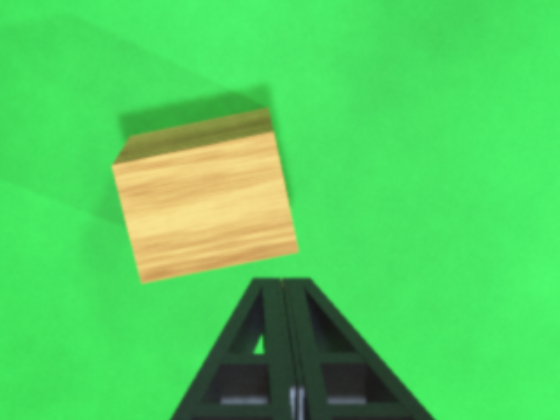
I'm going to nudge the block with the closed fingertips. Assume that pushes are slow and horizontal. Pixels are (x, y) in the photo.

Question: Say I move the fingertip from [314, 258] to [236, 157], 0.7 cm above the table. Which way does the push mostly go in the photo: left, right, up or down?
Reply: up

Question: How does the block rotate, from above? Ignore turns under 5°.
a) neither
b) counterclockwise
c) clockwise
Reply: b
